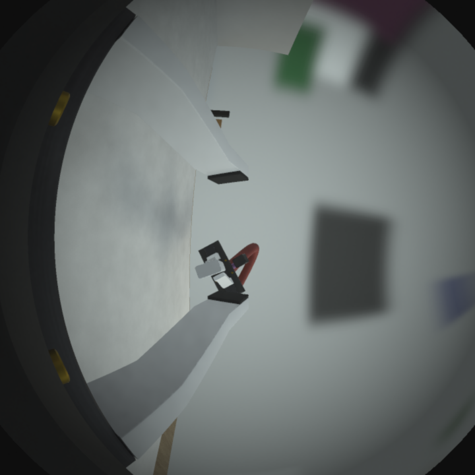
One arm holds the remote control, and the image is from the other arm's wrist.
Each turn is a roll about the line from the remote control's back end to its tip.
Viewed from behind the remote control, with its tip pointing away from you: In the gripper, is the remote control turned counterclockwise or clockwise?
counterclockwise
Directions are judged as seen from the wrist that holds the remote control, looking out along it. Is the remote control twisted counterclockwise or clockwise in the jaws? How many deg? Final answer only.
8 deg counterclockwise
